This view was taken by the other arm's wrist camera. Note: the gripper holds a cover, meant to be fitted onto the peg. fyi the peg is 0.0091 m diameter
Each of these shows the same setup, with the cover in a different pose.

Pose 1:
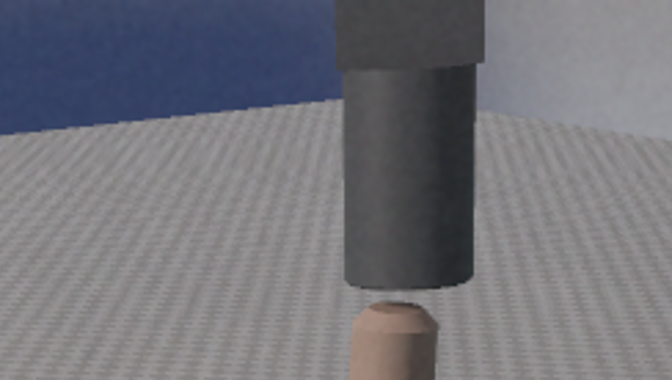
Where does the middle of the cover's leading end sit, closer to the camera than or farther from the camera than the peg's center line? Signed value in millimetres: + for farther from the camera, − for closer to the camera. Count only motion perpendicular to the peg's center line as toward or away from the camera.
4
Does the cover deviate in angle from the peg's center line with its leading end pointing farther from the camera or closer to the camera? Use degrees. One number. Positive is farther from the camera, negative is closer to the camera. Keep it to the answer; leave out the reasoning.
-3
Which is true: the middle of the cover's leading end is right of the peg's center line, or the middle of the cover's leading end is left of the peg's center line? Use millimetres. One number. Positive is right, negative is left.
1

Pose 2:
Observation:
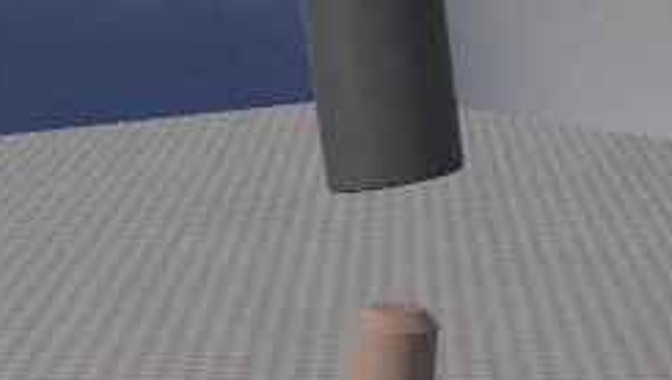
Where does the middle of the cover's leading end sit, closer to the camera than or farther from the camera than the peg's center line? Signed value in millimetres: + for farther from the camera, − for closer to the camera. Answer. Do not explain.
-7
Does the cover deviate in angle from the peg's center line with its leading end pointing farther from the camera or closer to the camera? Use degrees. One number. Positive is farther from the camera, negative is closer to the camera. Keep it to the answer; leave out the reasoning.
-4
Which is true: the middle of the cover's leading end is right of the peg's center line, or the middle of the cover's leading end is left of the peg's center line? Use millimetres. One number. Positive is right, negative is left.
-1
